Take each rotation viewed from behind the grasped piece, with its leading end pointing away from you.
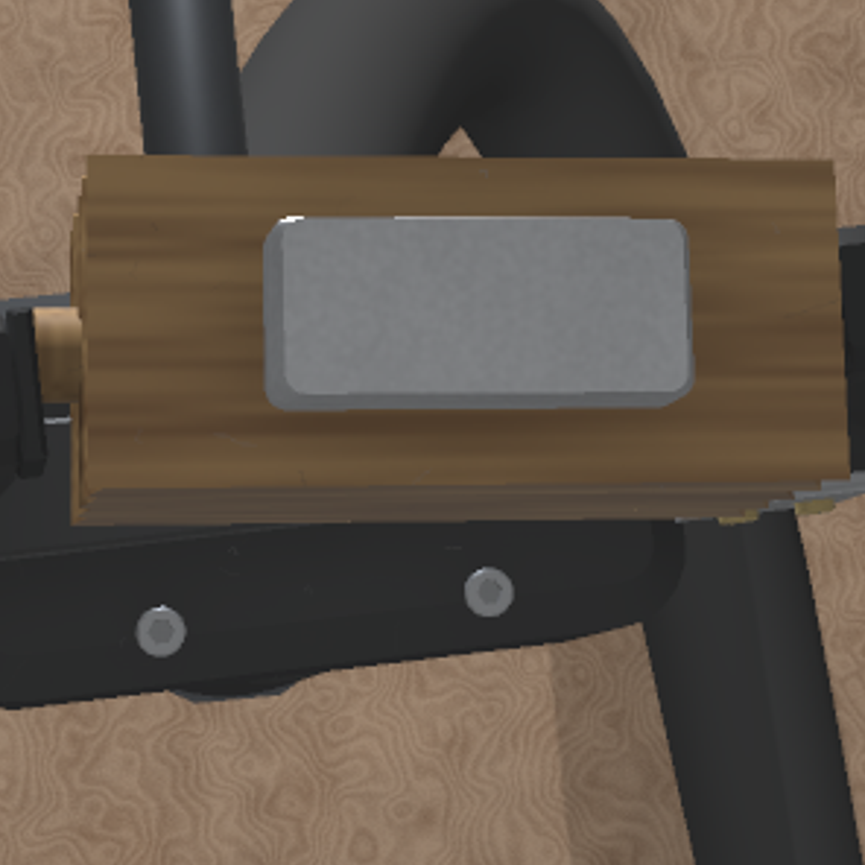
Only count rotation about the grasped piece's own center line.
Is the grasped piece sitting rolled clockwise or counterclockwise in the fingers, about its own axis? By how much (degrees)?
Counterclockwise, 6°
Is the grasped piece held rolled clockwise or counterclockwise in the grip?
Counterclockwise
